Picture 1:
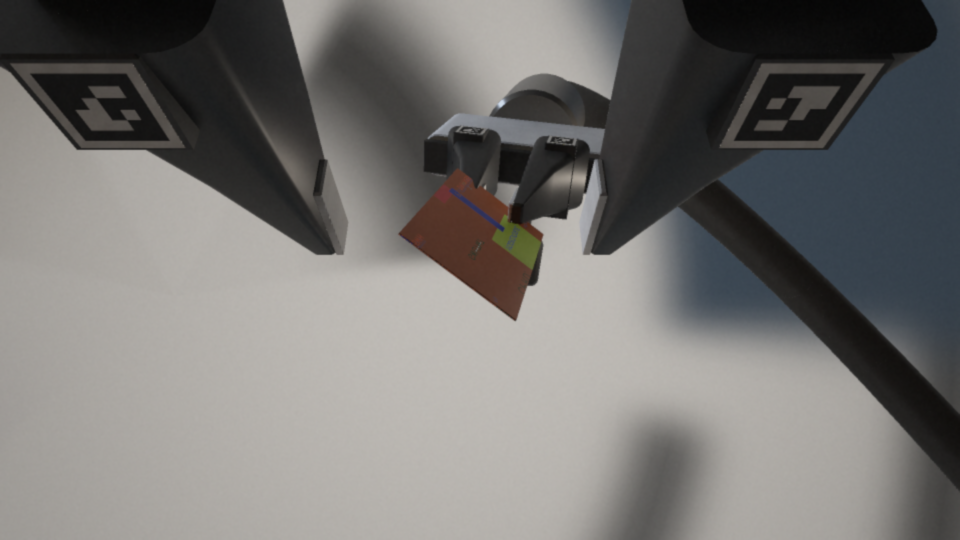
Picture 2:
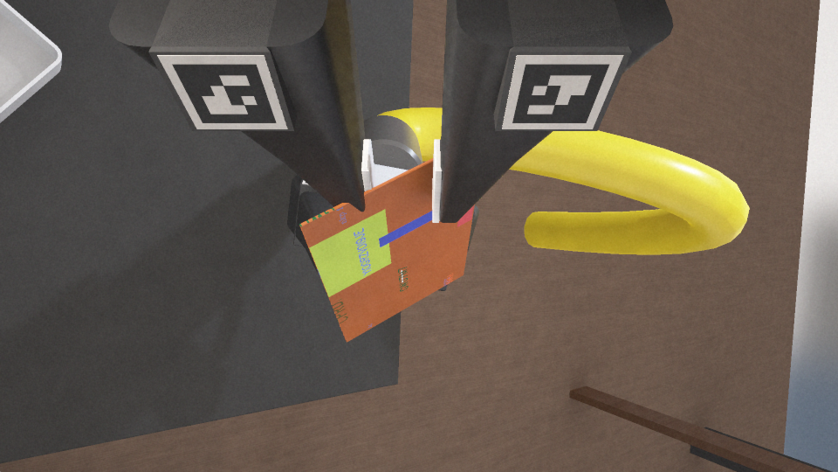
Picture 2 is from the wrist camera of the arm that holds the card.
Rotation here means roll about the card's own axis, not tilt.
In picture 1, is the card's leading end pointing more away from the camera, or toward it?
Toward
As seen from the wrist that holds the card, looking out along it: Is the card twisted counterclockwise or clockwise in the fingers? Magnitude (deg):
Counterclockwise, 32°
